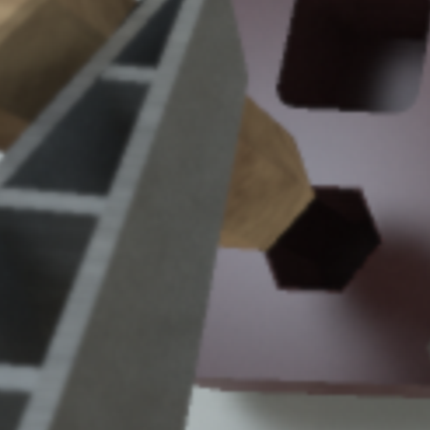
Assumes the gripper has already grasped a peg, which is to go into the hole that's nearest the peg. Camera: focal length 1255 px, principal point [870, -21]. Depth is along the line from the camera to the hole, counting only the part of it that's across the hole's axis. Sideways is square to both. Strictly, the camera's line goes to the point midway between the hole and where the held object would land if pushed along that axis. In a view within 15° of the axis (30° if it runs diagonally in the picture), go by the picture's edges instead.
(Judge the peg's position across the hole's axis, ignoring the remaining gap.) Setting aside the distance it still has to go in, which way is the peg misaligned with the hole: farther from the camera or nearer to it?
Farther
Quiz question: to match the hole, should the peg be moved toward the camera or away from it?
Toward it
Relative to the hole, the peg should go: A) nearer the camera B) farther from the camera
A
